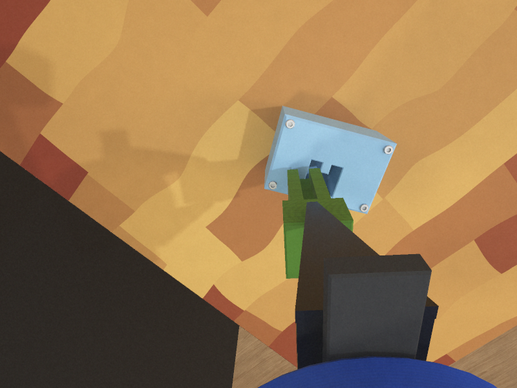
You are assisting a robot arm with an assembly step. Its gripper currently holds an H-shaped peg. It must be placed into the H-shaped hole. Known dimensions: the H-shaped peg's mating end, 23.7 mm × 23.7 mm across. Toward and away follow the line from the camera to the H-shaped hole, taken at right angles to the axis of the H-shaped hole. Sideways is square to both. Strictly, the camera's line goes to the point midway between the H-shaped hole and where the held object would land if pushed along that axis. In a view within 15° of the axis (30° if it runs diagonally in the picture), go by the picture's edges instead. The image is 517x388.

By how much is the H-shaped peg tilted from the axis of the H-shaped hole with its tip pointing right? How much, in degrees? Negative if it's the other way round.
1
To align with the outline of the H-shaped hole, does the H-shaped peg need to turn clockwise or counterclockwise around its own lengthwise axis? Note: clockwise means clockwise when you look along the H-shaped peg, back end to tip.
clockwise
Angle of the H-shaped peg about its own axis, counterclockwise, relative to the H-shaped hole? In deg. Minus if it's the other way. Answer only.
18
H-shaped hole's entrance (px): (322, 179)
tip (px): (303, 183)
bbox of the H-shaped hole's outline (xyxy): [301, 160, 342, 196]
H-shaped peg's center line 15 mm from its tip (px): (305, 191)
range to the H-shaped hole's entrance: 25.2 cm
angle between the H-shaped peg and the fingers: 1°
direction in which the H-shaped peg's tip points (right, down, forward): [0.04, -0.42, 0.91]
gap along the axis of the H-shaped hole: 7 mm
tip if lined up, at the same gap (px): (323, 182)
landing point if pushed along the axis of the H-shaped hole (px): (302, 180)
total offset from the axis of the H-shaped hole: 15 mm
